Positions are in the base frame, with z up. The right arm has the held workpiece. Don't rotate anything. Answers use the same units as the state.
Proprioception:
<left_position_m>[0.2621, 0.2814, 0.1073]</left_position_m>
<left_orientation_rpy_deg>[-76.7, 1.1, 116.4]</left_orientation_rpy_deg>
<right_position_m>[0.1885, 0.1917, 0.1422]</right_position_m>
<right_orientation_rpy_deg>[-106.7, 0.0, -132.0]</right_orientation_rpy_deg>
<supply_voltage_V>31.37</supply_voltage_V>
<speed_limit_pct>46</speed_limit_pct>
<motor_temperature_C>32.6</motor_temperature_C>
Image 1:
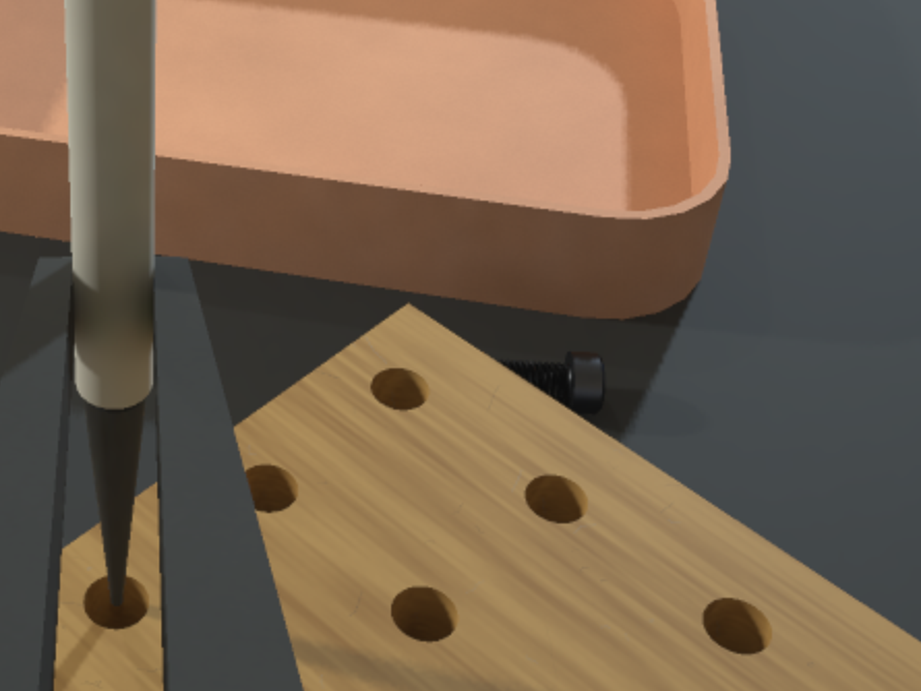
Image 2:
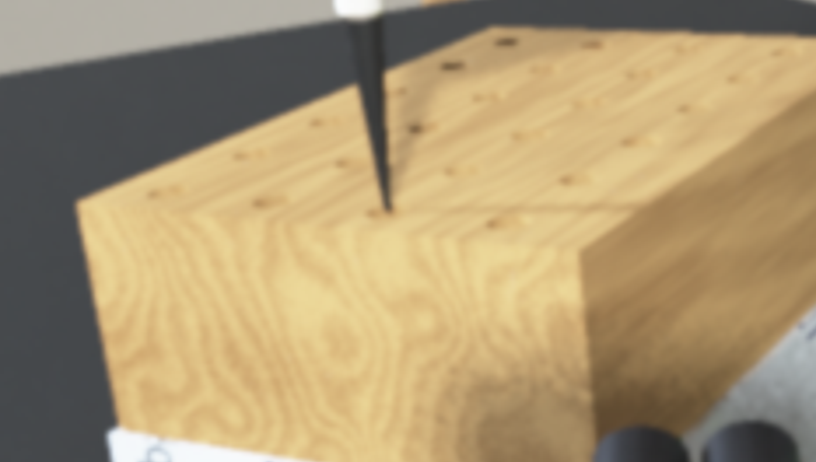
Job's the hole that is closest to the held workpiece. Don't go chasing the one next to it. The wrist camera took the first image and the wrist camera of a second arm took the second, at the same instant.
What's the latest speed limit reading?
46%
